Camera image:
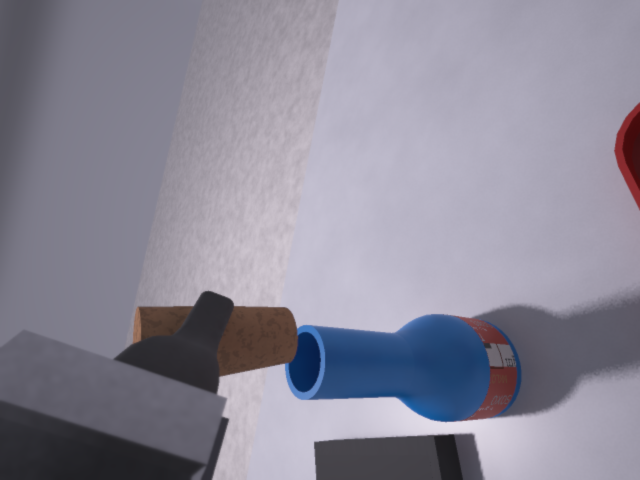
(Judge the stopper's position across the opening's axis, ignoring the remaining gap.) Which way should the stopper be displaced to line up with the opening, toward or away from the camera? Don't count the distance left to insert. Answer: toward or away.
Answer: away
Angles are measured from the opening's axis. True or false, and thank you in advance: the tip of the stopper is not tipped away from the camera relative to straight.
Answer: True
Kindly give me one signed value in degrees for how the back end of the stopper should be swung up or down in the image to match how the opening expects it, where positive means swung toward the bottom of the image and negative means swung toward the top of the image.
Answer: -8°
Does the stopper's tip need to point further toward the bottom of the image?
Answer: Yes
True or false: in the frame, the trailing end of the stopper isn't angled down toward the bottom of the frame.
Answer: False
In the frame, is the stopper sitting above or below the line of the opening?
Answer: Above
